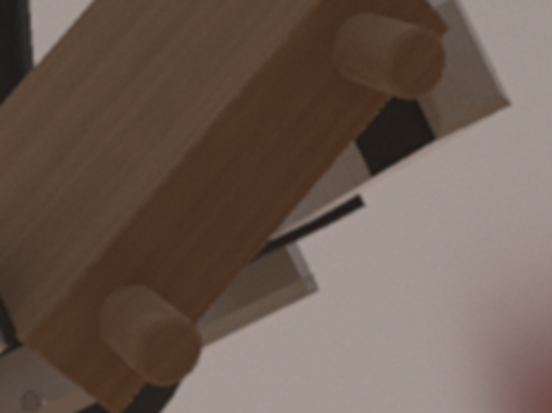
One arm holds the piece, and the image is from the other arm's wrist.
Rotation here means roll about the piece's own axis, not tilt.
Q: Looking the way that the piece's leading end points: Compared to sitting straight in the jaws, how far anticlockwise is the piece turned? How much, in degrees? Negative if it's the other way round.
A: -26.5

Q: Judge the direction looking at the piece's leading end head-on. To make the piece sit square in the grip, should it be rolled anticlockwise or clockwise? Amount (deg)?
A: clockwise, 26.5 degrees

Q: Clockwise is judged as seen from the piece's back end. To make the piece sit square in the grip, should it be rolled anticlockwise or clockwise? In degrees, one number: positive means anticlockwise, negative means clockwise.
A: 26.5
